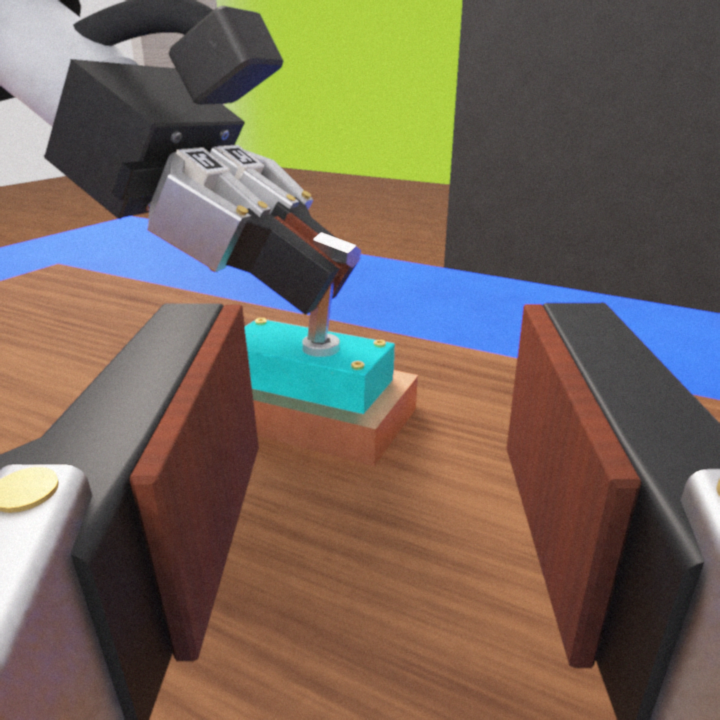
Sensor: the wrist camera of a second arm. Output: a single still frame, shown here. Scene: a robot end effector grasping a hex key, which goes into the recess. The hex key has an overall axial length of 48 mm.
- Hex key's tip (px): (316, 339)
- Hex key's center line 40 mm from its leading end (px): (326, 255)
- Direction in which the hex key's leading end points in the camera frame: [-0.13, 0.90, 0.42]
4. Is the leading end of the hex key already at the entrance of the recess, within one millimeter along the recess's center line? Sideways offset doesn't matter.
Yes
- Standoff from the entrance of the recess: 0.6 mm
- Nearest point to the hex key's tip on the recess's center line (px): (321, 339)
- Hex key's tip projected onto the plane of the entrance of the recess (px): (317, 341)
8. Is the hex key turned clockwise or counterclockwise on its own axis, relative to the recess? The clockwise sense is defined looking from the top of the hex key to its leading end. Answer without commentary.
Clockwise
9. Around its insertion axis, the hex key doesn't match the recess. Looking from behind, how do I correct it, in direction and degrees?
Counter-clockwise by 18°
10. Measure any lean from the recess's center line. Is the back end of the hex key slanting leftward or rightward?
It slants rightward.
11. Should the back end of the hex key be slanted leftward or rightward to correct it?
It should be slanted leftward.
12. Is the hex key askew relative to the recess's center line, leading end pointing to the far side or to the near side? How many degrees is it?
0°
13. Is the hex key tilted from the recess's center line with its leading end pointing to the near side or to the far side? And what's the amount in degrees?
0°
